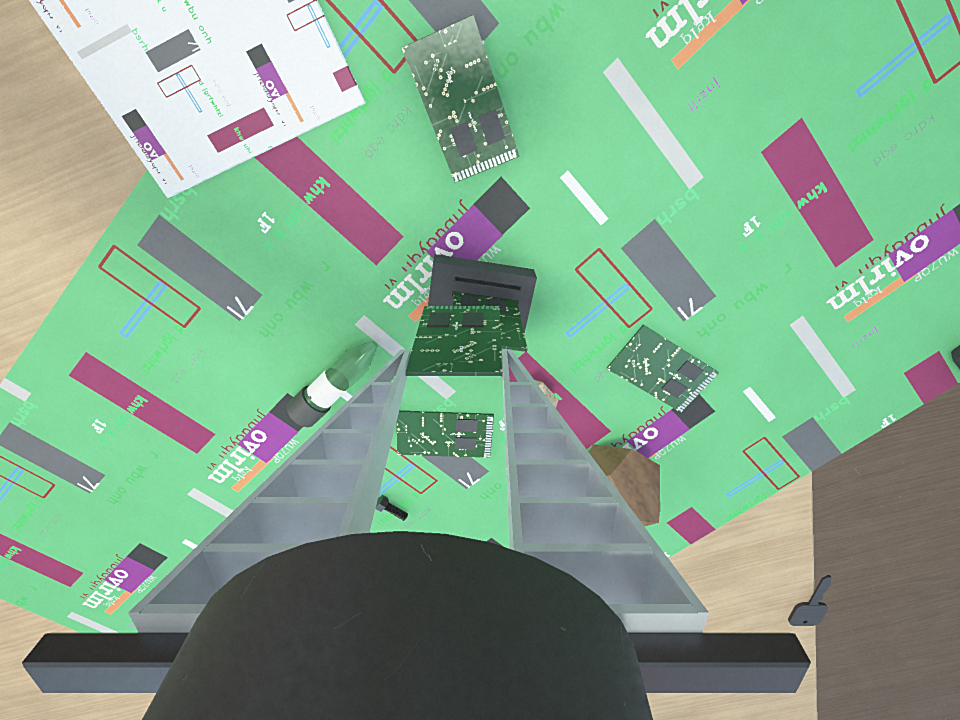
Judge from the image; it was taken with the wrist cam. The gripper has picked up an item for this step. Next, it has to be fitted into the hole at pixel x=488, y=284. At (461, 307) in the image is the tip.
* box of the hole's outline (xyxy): [455, 277, 520, 290]
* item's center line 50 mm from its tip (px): (455, 360)
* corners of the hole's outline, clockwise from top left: (455, 277), (520, 287), (520, 290), (455, 280)
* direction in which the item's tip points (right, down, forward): [0.00, -0.48, 0.88]
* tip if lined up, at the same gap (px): (490, 312)
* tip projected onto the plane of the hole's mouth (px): (462, 279)
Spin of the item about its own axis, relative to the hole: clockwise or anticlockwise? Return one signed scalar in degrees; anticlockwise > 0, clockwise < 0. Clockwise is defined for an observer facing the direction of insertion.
10
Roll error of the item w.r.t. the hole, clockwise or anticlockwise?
anticlockwise
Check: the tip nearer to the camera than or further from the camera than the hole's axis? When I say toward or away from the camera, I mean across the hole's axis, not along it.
nearer
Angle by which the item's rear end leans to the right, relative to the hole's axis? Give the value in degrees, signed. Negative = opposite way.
-2
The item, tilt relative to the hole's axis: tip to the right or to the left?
right
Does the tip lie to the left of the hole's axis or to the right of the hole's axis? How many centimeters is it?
left, 1.3 cm
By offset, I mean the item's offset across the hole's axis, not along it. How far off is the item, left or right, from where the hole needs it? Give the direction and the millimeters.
13 mm left
